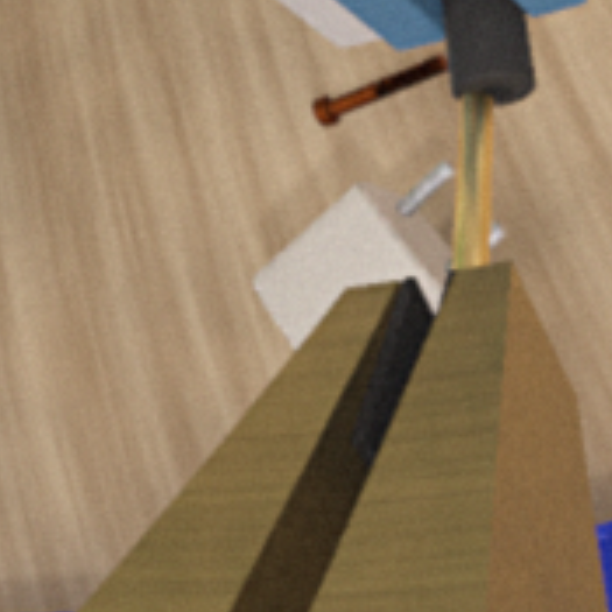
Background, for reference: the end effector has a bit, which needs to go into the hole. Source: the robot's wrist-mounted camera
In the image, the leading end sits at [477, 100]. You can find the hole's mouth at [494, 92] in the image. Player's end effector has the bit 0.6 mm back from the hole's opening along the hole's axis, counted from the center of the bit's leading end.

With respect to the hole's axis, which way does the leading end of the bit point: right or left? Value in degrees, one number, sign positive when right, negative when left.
6.4
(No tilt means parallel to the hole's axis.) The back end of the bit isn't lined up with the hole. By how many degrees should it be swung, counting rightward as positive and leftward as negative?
+6.4°
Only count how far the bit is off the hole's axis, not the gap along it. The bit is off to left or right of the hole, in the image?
Left
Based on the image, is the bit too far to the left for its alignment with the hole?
Yes
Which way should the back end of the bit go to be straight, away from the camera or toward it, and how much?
Away from the camera, 21.1 degrees.
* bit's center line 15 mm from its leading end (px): [472, 219]
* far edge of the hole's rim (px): [495, 99]
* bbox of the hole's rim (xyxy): [475, 85, 512, 100]
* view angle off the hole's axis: 66.8°
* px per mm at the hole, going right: 10.5
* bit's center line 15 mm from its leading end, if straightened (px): [496, 246]
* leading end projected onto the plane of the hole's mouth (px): [476, 94]
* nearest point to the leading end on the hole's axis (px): [495, 98]
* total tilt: 22.0°
